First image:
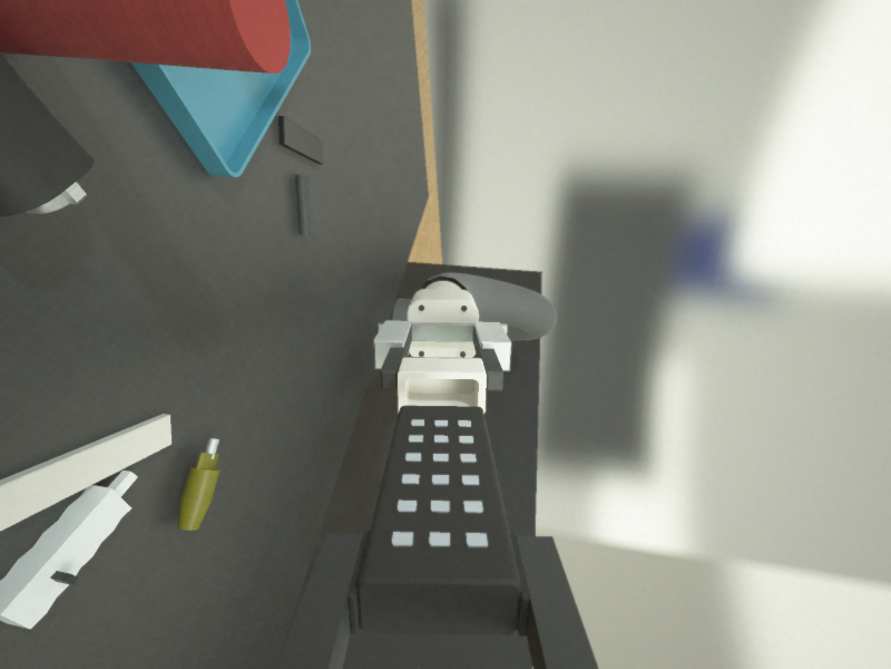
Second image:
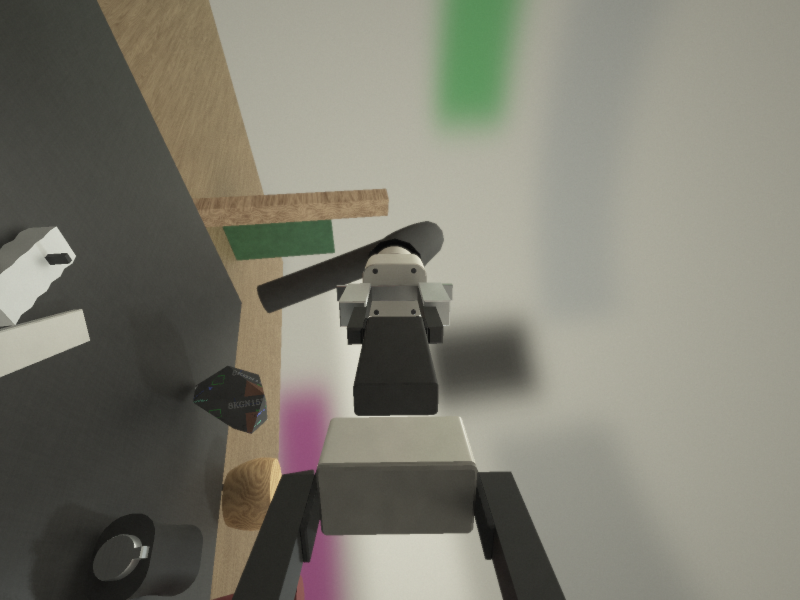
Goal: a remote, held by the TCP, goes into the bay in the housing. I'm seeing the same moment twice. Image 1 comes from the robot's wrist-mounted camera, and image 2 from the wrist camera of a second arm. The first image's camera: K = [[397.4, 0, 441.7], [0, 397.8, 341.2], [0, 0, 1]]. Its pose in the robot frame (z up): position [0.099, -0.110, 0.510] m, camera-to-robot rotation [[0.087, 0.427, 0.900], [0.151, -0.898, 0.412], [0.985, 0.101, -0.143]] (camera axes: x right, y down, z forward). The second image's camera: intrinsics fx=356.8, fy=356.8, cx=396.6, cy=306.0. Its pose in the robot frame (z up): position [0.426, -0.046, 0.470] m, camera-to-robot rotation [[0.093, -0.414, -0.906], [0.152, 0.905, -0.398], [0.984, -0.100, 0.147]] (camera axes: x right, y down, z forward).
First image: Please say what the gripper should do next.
It's lined up and straight, so guide it straight in.
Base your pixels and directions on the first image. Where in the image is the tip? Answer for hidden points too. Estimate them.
(441, 421)
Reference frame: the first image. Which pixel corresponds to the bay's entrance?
(441, 394)
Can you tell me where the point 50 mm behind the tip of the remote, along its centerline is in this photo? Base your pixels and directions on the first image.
(440, 496)
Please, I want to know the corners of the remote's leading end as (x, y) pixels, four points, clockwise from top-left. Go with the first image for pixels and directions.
(401, 406), (481, 407), (480, 437), (401, 436)
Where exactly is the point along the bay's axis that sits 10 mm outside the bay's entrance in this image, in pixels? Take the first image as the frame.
(441, 403)
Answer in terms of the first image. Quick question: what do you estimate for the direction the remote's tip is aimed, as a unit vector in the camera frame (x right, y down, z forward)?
[0.00, -0.28, 0.96]
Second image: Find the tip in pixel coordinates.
(395, 400)
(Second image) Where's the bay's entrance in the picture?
(396, 446)
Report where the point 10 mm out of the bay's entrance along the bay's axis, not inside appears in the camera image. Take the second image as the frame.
(396, 428)
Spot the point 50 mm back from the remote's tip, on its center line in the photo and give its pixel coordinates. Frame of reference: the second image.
(395, 351)
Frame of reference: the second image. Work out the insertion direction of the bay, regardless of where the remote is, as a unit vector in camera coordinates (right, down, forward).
[0.01, 0.29, -0.96]
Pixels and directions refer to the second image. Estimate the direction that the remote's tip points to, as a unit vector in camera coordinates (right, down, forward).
[0.01, 0.29, -0.96]
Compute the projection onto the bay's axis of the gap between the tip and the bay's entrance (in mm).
29 mm
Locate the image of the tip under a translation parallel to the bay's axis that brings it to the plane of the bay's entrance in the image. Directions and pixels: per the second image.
(396, 446)
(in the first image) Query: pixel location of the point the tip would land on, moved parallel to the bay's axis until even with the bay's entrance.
(441, 394)
